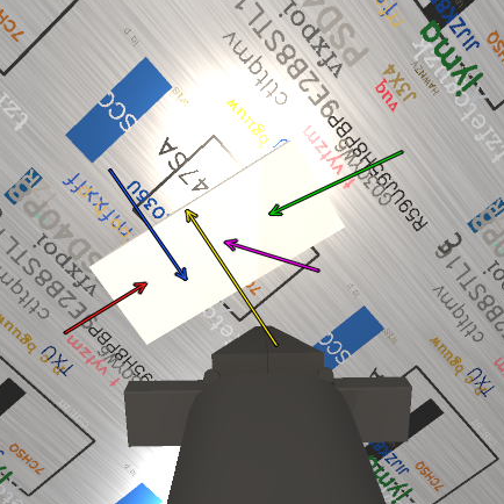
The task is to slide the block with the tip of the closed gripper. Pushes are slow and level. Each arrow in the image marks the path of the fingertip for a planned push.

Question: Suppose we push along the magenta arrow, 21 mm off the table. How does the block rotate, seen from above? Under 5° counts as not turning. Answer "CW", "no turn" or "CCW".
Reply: CCW
